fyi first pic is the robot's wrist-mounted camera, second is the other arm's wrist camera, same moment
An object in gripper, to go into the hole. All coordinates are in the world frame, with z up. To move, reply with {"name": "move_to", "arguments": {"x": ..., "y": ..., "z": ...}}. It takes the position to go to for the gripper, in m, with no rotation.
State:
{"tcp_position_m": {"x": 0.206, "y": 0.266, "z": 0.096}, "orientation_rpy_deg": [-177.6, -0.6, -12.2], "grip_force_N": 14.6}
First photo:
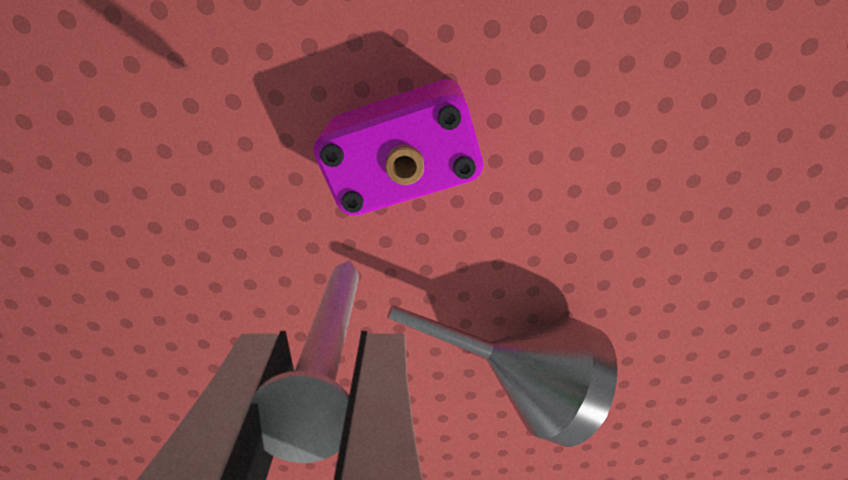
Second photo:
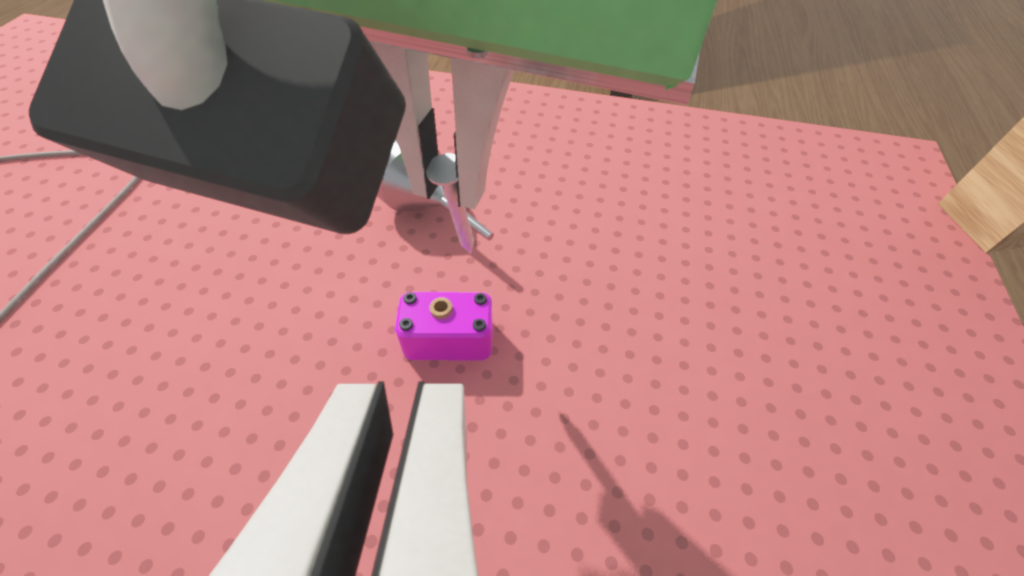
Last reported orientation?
[-177.6, -0.6, -12.2]
